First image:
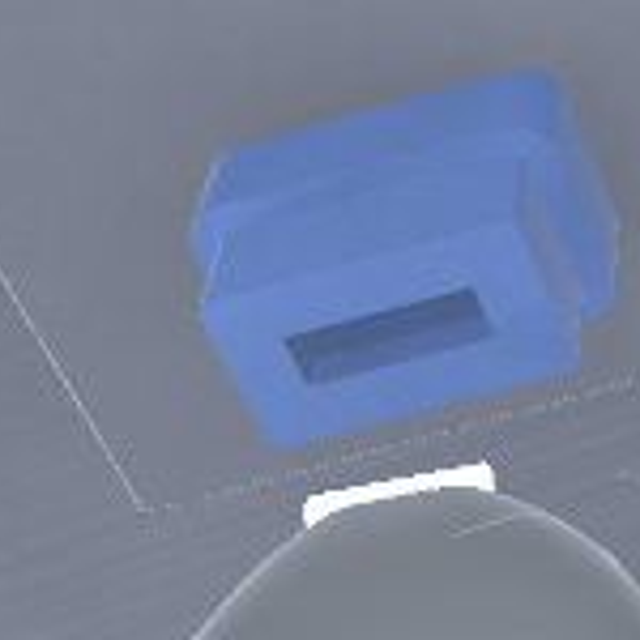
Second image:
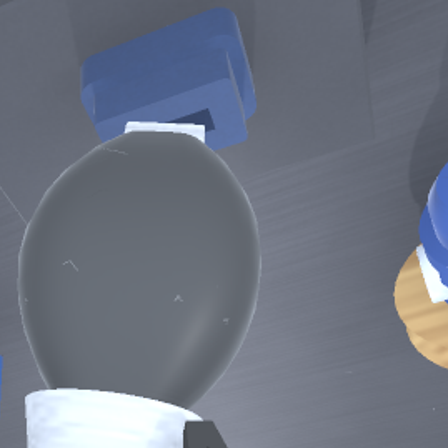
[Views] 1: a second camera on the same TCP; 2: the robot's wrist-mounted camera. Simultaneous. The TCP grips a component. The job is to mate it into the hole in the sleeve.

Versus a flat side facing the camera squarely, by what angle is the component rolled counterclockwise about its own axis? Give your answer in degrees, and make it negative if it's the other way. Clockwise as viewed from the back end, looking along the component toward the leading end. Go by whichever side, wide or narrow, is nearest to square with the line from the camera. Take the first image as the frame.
+1
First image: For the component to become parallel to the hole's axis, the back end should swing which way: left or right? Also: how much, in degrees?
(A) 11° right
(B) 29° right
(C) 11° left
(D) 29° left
C
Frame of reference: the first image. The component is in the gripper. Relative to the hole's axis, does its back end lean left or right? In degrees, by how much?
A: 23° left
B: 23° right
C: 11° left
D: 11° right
D
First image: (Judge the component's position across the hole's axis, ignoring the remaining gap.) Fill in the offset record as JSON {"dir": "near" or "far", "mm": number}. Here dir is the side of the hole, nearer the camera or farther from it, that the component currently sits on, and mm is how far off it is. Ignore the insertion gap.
{"dir": "far", "mm": 5.8}
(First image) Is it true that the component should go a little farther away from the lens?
No
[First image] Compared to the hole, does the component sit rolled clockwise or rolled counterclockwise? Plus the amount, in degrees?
Clockwise, 17°
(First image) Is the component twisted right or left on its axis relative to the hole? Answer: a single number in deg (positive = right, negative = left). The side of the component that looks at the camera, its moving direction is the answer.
+17
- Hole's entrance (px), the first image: (389, 337)
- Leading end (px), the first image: (400, 496)
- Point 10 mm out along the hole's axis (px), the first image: (362, 469)
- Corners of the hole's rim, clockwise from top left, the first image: (282, 338), (472, 286), (496, 336), (308, 387)
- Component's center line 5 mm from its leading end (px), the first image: (405, 562)
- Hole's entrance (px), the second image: (171, 132)
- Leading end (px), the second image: (166, 130)
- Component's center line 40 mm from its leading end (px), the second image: (116, 392)
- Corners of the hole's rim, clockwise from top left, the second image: (128, 135), (208, 108), (215, 129), (137, 154)
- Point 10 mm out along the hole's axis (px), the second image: (176, 182)
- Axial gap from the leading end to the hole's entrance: 6.3 mm
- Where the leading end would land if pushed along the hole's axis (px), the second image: (163, 98)
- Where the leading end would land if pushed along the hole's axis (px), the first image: (415, 414)
